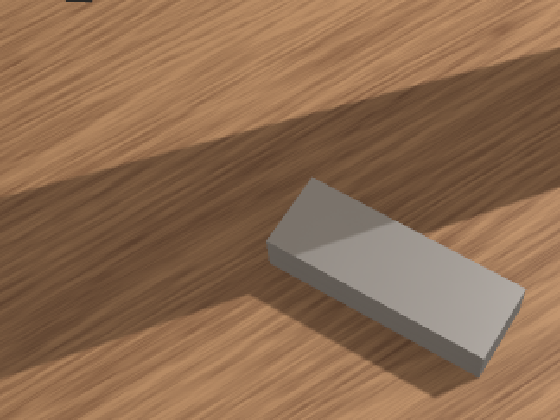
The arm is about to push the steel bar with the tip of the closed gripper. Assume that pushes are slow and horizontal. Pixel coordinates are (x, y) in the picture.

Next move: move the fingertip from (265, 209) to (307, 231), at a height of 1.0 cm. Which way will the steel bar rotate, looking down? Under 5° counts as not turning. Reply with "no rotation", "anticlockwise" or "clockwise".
no rotation

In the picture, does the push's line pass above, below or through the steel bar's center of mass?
Through it

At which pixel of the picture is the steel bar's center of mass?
(394, 275)

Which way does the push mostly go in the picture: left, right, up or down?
right
